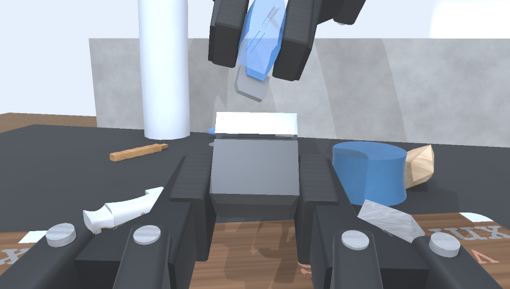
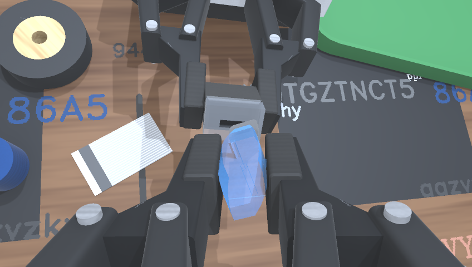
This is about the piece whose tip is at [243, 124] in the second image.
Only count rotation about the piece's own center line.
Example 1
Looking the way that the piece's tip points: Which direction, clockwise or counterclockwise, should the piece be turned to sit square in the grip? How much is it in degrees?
Clockwise, 17°
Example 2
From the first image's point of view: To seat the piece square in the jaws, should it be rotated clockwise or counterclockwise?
Counterclockwise
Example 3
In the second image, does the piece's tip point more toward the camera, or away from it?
Away
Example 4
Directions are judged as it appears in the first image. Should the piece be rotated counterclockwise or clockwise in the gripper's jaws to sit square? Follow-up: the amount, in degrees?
Counterclockwise, 17°
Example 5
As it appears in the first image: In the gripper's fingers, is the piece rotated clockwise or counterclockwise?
Clockwise
